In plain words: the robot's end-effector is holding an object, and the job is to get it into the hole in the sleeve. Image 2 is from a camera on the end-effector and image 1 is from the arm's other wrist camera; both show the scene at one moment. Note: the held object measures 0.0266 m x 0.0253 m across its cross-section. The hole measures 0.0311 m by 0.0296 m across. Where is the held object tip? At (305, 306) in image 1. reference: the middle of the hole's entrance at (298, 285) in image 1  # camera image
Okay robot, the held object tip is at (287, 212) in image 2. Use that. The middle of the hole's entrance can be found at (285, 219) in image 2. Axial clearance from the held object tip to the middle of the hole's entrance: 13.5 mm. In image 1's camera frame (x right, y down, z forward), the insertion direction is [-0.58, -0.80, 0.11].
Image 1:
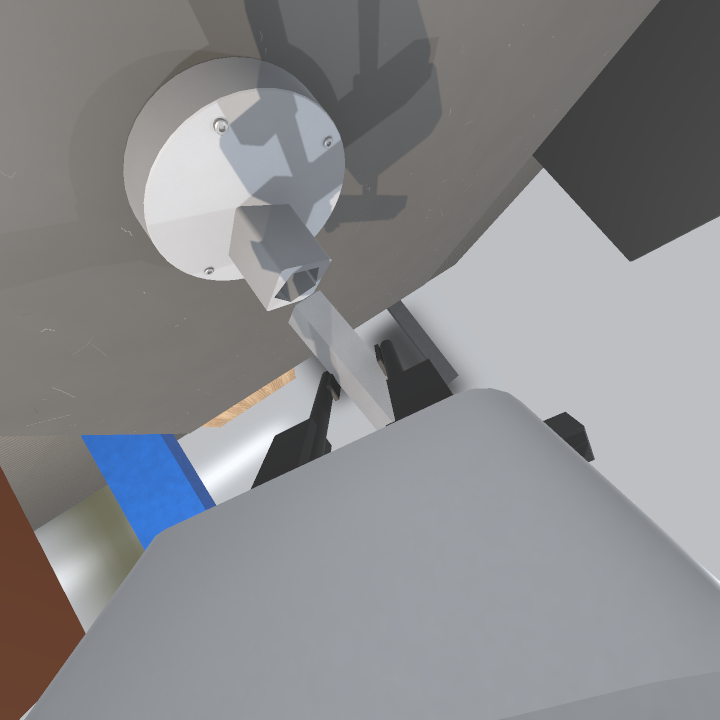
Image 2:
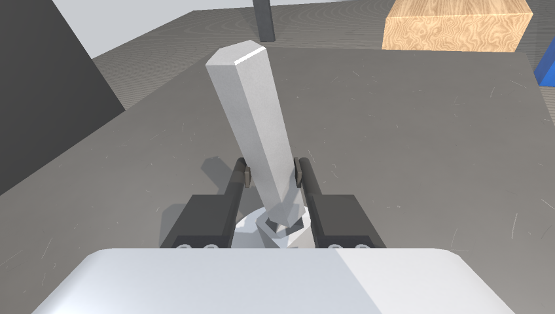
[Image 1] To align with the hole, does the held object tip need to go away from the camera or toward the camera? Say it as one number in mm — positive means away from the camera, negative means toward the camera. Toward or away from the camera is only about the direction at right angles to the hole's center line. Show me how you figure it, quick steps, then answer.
Image 1: tip at (305, 306), hole at (298, 285)
Image 2: tip at (287, 212), hole at (285, 219)
Let g be the gap along the axis, d the offset away from image 1's camera, and s the offset to the right in image 1
s ≈ -3.5 mm
In image 1 it looks 11.4 mm out along the axis: 0.91 g + 0.42 d = 11.4
In image 2 it looks 4.7 mm out along the axis: 0.54 g + 0.79 d + 0.3 s = 4.7
Solving: g = 13.4 mm, d = -1.9 mm
Answer: 1.9
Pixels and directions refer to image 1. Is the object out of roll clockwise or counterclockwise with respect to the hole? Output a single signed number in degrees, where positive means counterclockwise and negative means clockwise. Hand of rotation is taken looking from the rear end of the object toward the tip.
20
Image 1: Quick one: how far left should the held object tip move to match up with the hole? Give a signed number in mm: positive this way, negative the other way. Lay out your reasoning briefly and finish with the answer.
Tip at (305, 306), hole at (298, 285)
Gap along the axis ≈ 13.5 mm
Pushed straight in, it lands at (292, 287)
Its miss has a component of 6.0 px left
Scale that way ≈ 1.7 px/mm
Offset = 6.0 / 1.7 = 3.5 mm
Answer: -3.5
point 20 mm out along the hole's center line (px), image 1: (317, 312)
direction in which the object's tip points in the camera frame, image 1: [-0.64, -0.76, 0.10]
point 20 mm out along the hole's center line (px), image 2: (281, 204)
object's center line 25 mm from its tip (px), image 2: (280, 190)
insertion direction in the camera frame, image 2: [0.16, 0.72, 0.67]
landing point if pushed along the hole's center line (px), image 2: (289, 222)
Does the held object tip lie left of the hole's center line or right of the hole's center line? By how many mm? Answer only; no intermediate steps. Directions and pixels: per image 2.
right, 2.7 mm
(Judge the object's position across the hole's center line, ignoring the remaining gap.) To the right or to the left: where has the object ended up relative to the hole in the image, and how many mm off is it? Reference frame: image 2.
To the right, 2.7 mm
